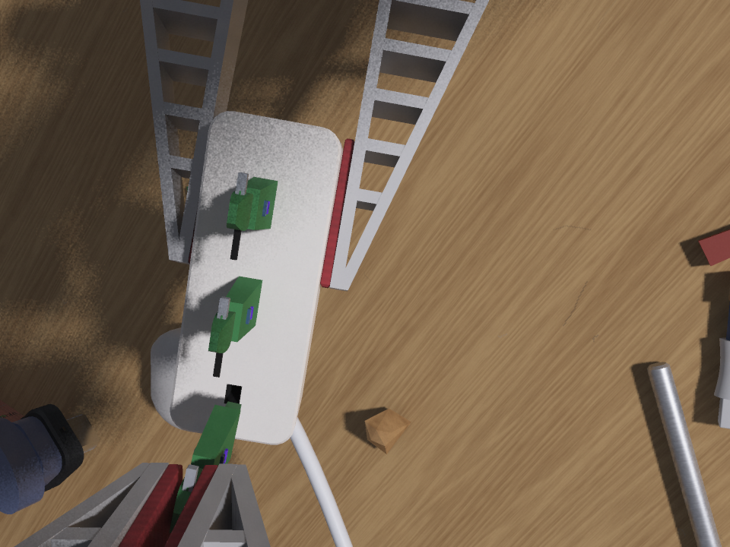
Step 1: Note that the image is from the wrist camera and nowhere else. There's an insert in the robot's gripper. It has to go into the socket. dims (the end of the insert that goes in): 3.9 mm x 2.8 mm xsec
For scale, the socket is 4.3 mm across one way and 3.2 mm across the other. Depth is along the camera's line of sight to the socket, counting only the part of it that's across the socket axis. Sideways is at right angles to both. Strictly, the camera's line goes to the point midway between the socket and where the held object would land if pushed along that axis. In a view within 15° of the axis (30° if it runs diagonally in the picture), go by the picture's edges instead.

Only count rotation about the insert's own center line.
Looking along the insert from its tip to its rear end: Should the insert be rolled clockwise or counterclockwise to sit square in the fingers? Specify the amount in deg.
Clockwise, 11.7°
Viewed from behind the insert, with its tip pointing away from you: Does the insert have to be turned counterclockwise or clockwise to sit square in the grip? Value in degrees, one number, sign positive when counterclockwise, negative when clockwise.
11.7
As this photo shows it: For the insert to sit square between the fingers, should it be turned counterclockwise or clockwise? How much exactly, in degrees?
Counterclockwise, 11.7°
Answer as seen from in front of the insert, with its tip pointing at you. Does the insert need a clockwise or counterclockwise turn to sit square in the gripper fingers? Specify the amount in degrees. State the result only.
Clockwise, 11.7°
